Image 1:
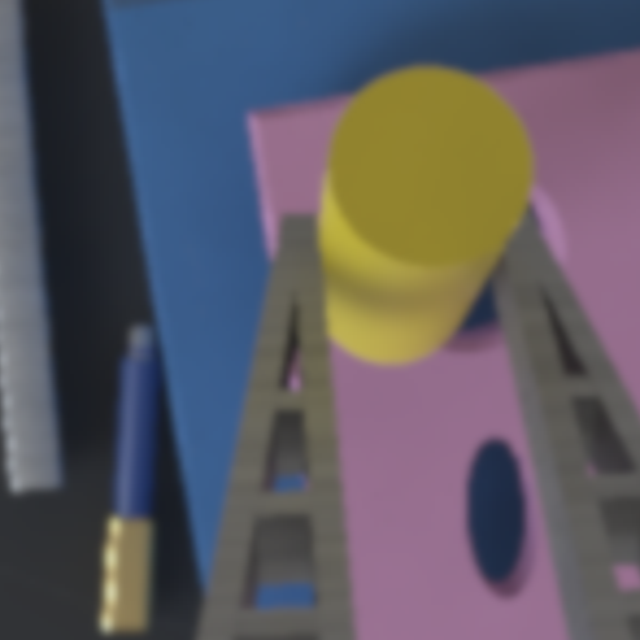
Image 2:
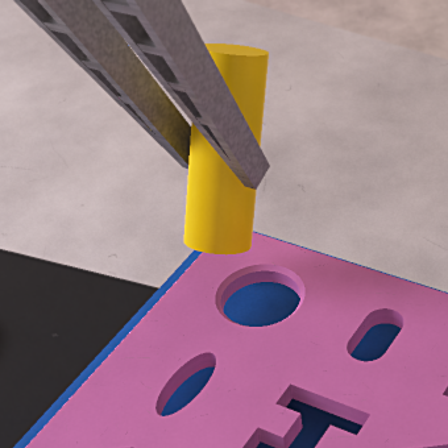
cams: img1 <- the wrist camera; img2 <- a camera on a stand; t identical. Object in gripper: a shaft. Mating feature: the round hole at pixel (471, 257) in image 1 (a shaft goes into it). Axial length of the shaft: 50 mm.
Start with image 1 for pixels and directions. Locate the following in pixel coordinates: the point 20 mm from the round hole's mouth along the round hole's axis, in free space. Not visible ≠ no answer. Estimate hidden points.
x=512, y=295

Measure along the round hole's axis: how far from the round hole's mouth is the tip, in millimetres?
12.4 mm

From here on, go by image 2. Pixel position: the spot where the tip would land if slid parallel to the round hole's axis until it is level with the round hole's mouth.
x=224, y=278

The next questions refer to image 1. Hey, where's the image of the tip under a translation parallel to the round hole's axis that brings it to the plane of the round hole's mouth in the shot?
x=371, y=264

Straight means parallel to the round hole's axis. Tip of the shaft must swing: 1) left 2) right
1

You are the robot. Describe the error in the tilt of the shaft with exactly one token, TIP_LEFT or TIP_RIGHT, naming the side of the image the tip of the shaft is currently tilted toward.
TIP_RIGHT

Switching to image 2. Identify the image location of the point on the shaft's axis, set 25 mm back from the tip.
x=224, y=150

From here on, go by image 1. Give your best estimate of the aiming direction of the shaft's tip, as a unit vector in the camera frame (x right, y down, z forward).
[0.03, 0.23, 0.97]

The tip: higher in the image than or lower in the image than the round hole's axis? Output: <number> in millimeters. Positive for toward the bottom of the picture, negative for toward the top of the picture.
0.5

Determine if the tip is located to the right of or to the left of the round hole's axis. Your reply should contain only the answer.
Left

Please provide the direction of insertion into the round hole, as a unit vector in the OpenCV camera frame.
[-0.08, -0.20, 0.98]

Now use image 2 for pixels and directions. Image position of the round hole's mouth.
x=260, y=294

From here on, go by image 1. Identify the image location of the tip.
x=390, y=287

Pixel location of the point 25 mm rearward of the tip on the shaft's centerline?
x=407, y=235

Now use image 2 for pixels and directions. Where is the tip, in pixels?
x=217, y=243

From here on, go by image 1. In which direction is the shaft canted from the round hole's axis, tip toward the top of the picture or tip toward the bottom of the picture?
Down

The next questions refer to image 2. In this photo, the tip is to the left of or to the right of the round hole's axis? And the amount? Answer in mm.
8.7 mm left

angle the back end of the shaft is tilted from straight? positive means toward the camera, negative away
-22°

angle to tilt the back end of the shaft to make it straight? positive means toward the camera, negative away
+22°
